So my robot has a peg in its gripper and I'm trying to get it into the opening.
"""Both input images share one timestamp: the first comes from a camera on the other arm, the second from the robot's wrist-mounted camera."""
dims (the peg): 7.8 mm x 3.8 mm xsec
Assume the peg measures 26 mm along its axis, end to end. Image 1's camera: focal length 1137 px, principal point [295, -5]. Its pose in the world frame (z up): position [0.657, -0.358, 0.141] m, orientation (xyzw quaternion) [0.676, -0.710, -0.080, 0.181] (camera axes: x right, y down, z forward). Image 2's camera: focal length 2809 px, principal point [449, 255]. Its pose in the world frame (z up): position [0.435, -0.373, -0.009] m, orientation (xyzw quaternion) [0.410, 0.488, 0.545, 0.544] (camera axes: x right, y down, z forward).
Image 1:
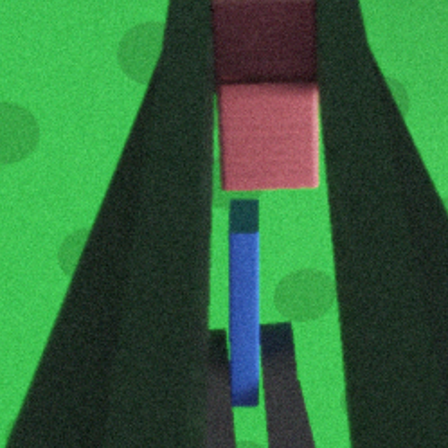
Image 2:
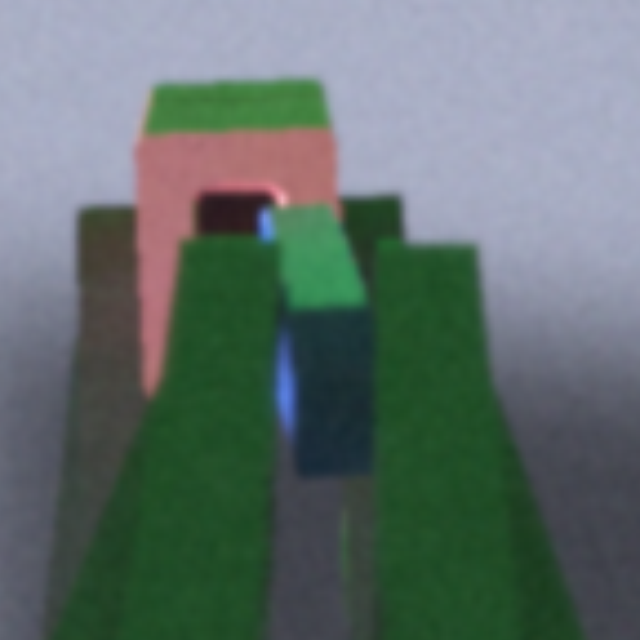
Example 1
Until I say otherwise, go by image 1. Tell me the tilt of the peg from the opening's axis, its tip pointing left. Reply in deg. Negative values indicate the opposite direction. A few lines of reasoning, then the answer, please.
Tip at [243, 215]
20 mm back along its center line: [244, 347]
If it were straight, that would be at [249, 347]
The difference has a component of 5.2 px left
At about 7.72 px/mm, that's 5.2 / 7.72 = 0.7 mm
Its rear end leans asin(0.7 / 20) = 2° that way, so its tip points right
=> -2

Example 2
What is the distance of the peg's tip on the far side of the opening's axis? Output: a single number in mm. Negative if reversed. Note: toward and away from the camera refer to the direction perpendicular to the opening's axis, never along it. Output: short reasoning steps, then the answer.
Tip at [243, 215], opening at [268, 155]
Gap along the axis ≈ 8.9 mm
Pushed straight in, it lands at [241, 152]
Its miss has a component of 4.6 px away from the camera
Scale that way ≈ 4.17 px/mm
Offset = 4.6 / 4.17 = 1.1 mm
=> +1.1

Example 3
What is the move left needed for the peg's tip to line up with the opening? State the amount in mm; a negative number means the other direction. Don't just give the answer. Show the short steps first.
Tip at [243, 215], opening at [268, 155]
Gap along the axis ≈ 8.9 mm
Pushed straight in, it lands at [241, 152]
Its miss has a component of 27.3 px left
Scale that way ≈ 8.35 px/mm
Offset = 27.3 / 8.35 = 3.3 mm
=> -3.3

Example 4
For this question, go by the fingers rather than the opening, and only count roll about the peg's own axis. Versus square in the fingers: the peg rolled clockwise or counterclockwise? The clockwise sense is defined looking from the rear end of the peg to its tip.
counterclockwise
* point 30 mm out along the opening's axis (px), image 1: [275, 359]
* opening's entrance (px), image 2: [240, 266]
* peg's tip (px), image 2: [301, 276]
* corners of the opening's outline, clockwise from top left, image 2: [194, 191], [280, 188], [286, 341], [201, 345]
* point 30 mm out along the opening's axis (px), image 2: [239, 392]
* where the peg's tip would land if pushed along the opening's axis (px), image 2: [298, 245]
